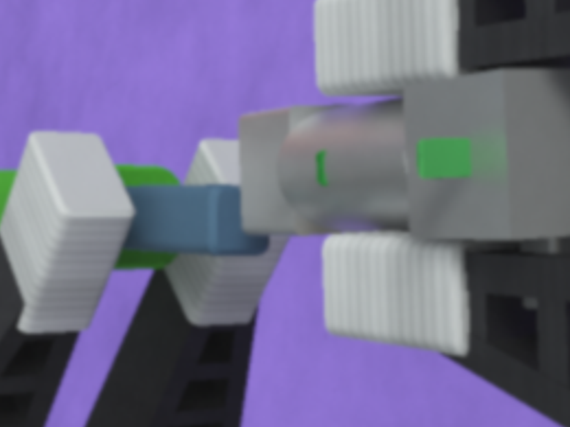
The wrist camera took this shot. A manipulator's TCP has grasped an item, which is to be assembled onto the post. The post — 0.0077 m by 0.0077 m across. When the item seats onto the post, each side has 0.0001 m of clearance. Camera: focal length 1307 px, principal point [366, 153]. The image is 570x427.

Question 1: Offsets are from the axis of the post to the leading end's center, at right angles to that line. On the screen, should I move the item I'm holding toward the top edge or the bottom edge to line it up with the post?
bottom
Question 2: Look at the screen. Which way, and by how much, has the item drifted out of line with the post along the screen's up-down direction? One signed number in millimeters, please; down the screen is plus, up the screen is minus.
-5.1 mm
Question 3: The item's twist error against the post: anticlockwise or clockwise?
The twist error is anticlockwise.
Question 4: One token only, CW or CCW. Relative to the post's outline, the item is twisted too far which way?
CCW
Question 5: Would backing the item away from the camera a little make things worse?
Yes
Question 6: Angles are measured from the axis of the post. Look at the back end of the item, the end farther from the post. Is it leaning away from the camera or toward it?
Toward it
